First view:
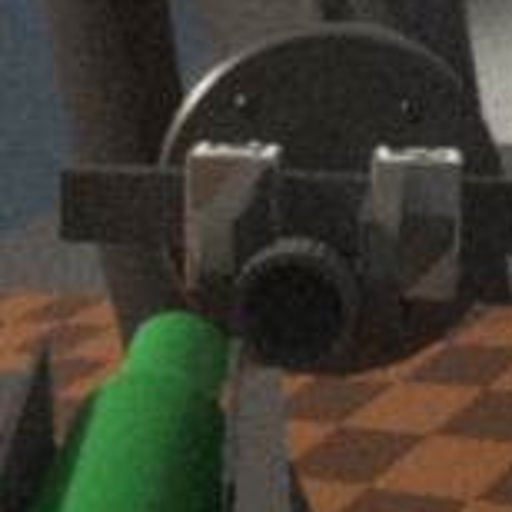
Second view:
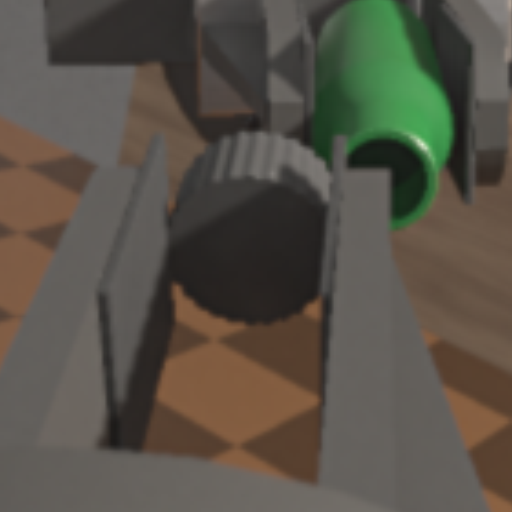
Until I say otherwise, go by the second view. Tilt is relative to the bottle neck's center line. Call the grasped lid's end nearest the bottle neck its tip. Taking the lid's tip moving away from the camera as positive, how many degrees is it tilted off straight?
-11°
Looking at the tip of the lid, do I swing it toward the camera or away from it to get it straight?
Away
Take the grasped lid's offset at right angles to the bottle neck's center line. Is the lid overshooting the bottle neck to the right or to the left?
left
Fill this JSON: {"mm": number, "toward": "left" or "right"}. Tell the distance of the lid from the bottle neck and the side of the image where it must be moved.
{"mm": 14.4, "toward": "right"}
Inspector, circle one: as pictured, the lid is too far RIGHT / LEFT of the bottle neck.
Left
